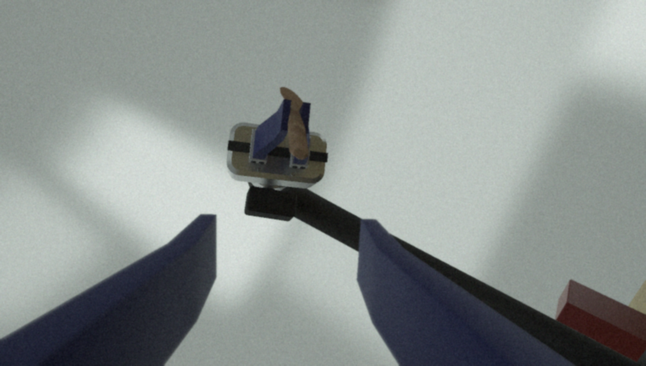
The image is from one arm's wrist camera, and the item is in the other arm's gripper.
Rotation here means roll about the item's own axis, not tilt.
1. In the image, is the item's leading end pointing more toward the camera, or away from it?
Toward

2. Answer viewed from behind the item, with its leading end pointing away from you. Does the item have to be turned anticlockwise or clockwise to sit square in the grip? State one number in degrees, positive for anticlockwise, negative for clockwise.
-30

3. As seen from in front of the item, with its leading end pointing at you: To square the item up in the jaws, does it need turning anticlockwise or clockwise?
Anticlockwise

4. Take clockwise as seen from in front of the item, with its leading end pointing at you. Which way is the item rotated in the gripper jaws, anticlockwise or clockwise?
Clockwise

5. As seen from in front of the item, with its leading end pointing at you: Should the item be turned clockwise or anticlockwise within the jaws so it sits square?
Anticlockwise
